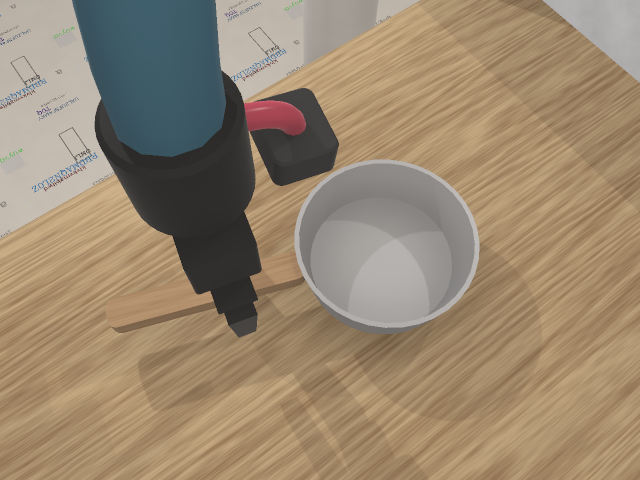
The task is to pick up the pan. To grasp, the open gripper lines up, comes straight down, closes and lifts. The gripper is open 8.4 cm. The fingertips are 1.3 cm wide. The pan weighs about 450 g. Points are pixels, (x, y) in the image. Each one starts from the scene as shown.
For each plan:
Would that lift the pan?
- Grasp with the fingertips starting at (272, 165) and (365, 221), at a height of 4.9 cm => No.
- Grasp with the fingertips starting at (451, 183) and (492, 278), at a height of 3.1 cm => No.
